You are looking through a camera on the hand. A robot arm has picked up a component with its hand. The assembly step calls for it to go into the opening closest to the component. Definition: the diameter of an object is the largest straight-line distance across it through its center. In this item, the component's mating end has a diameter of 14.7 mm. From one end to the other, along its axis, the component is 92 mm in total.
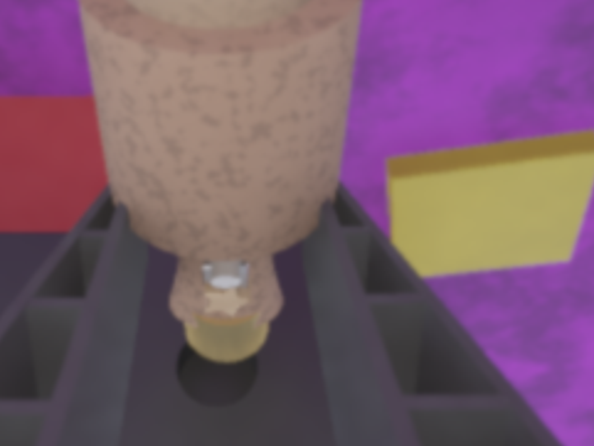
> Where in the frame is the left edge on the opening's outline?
(176, 367)
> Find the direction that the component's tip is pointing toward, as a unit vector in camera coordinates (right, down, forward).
[0.01, 0.74, 0.67]
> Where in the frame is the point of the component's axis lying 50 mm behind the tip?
(222, 108)
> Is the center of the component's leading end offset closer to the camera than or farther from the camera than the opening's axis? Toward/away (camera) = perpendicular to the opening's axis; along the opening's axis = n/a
Farther
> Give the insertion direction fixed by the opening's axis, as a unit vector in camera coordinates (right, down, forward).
[0.01, 0.63, 0.78]
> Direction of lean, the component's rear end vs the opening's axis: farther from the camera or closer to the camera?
Farther
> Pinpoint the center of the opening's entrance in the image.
(217, 366)
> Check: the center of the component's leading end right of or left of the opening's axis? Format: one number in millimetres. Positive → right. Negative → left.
+1.9
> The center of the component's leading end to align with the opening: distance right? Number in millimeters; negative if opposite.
-1.9
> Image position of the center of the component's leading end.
(226, 327)
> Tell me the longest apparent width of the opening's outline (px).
82 px
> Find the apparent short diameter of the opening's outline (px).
78 px
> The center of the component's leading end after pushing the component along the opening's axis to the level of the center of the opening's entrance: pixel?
(226, 344)
